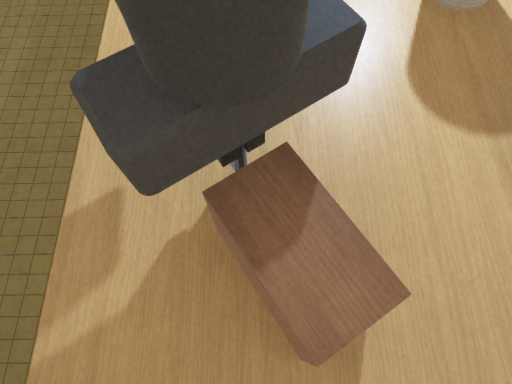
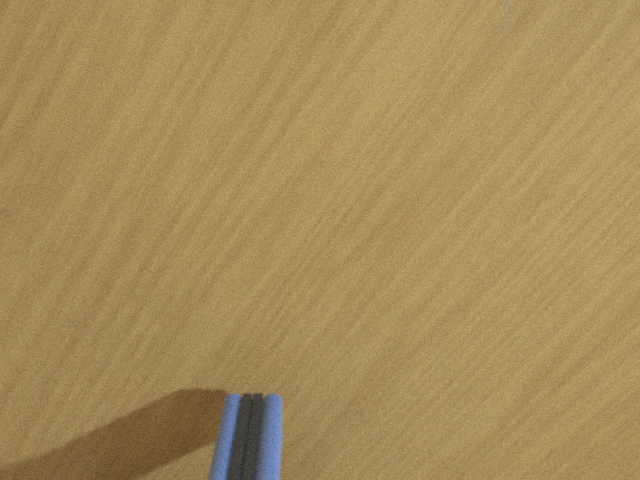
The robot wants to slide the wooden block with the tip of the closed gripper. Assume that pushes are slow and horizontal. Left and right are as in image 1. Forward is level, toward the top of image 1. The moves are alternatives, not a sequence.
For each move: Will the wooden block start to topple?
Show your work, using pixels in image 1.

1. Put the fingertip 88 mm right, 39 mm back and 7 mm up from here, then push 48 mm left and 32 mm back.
Center of mass: [294, 256]
Path: [367, 209] to [297, 257]
The push is 15 mm up, and the edge of the base is 27 mm past the center of mass.
Tipping takes table friction over about 1.8, and most tables have less.
Answer: No

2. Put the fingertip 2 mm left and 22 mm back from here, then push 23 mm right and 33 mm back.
Center of mass: [294, 256]
Path: [233, 190] to [267, 234]
The push is 8 mm up, and the edge of the base is 49 mm past the center of mass.
Tipping takes table friction over about 6.1, and most tables have less.
Answer: No

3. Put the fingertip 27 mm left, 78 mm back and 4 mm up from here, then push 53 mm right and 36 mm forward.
Center of mass: [294, 256]
Path: [192, 269] to [275, 216]
The push is 13 mm up, and the edge of the base is 31 mm past the center of mass.
Tipping takes table friction over about 2.4, and most tables have less.
Answer: No
